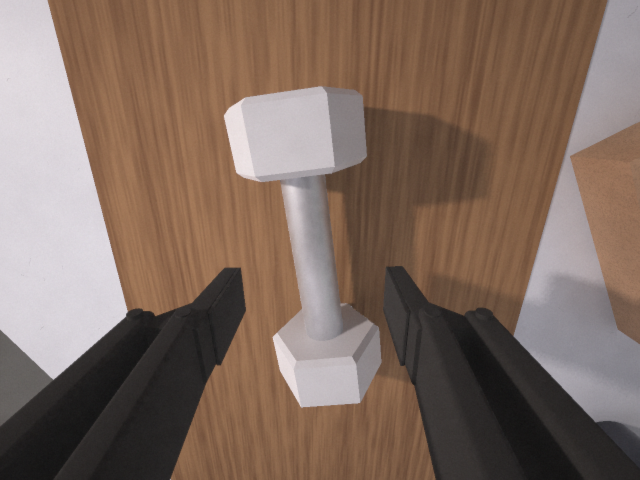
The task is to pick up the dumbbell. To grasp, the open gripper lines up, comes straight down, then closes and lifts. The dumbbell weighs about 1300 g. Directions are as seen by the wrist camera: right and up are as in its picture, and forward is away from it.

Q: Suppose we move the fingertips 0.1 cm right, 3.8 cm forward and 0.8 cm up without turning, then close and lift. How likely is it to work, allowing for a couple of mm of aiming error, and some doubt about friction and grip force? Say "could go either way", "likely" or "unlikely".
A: unlikely
